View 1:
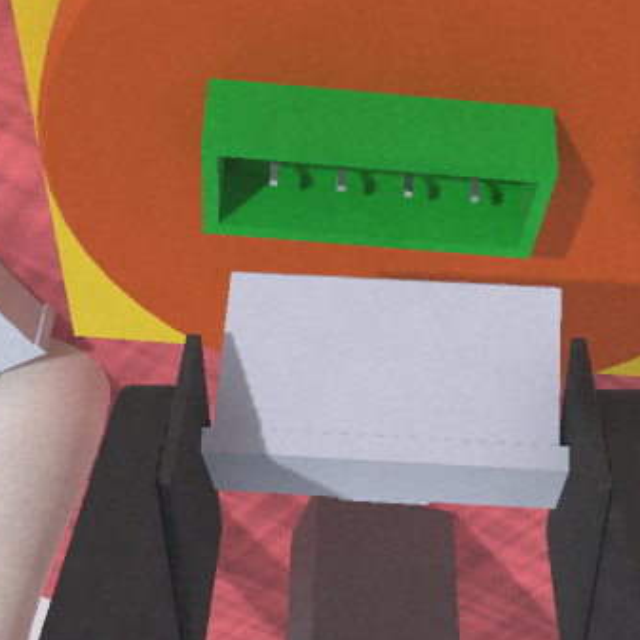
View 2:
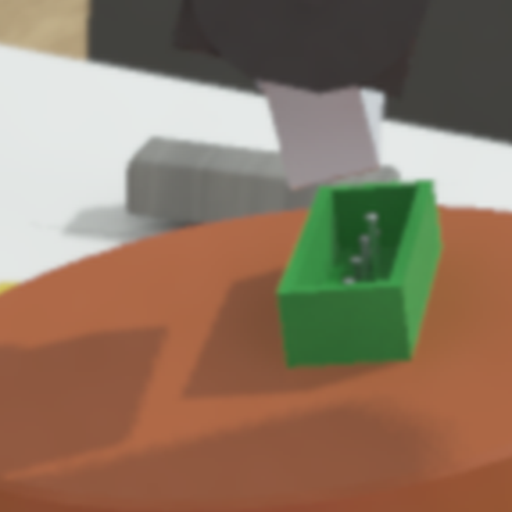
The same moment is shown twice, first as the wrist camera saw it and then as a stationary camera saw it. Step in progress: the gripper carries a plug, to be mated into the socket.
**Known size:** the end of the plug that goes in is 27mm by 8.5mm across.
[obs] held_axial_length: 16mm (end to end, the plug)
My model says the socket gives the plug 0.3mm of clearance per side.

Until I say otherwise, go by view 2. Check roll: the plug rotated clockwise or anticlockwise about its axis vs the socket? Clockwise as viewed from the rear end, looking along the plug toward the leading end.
Anticlockwise

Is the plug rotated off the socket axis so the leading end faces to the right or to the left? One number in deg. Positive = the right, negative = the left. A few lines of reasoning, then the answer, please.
Leading end at x=338, y=142
10 mm back along its center line: x=312, y=43
If it were straight, that would be at x=326, y=41
The difference has a component of 13.8 px to the left
At about 10.6 px/mm, that's 13.8 / 10.6 = 1.3 mm
Its rear end leans asin(1.3 / 10) = 7° that way, so its leading end points to the right
Answer: 7

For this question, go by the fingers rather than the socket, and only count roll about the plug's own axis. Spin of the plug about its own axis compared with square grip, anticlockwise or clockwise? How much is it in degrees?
1 deg anticlockwise

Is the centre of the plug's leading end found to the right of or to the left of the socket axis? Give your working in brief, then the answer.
Leading end at x=338, y=142, socket at x=358, y=233
Gap along the axis ≈ 10.0 mm
Pushed straight in, it lands at x=350, y=241
Its miss has a component of 8.8 px to the left
Scale that way ≈ 10.36 px/mm
Offset = 8.8 / 10.36 = 0.8 mm
Answer: Left

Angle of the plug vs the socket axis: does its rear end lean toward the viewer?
No

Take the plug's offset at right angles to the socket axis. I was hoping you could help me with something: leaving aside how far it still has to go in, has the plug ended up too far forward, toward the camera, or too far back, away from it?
forward

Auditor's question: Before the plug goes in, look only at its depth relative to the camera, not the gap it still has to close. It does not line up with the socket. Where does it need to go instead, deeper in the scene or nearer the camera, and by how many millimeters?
Deeper in the scene, 1.9 mm
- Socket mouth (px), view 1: x=374, y=204
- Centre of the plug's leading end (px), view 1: x=395, y=301
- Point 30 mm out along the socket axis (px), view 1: x=367, y=508
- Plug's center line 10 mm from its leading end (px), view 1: x=388, y=409
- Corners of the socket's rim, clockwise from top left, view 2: x=330, y=190, x=419, y=183, x=389, y=281, x=292, y=287
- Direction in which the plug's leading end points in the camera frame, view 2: [0.25, 0.94, 0.25]
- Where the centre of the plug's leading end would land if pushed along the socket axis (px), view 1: x=396, y=210

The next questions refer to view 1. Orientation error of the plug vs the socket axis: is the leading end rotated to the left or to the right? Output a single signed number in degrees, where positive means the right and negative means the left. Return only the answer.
3

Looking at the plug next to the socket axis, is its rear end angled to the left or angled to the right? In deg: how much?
3 deg left

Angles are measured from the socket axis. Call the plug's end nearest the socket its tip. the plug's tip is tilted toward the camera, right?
yes

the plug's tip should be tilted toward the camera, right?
no
